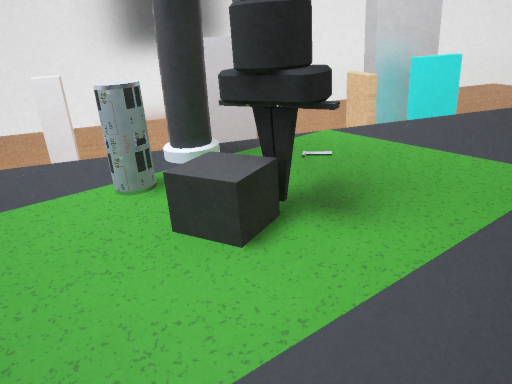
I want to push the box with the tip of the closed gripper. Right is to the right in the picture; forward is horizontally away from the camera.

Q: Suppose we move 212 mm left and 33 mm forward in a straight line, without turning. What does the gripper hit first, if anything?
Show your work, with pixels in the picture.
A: Path of the gripper's tip: (279, 200) to (95, 200)
Height above the table: 9 mm to 9 mm
After 31 mm, a finger hits the box at (256, 155).
Answer: The box
